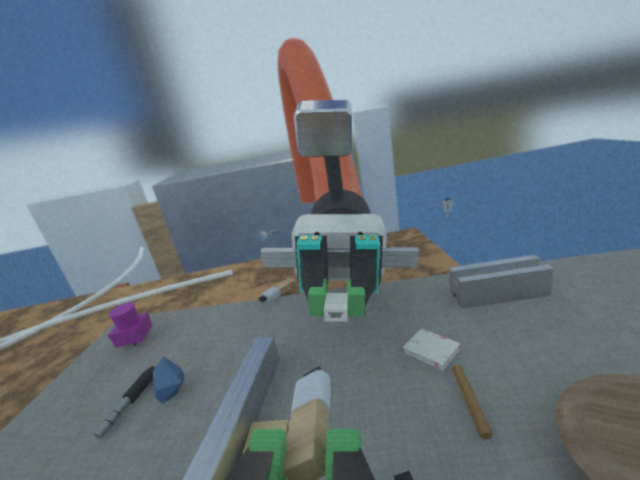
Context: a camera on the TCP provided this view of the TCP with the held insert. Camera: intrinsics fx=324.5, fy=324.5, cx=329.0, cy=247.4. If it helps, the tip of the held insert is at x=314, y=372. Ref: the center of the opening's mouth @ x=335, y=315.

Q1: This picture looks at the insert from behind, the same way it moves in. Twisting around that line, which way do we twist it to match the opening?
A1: Clockwise.

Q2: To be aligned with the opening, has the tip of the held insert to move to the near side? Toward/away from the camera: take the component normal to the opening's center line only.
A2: Yes

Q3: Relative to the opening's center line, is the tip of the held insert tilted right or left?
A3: Left

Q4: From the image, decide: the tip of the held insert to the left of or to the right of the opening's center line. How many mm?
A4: 7.7 mm left

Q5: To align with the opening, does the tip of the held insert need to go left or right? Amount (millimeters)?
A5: 7.7 mm right
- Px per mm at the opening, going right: 1.7
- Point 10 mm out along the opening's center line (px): x=335, y=324
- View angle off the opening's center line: 28 degrees
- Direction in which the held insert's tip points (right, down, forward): [0.02, -0.28, 0.96]
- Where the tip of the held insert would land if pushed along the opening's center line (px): x=322, y=317
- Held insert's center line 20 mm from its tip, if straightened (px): x=308, y=407
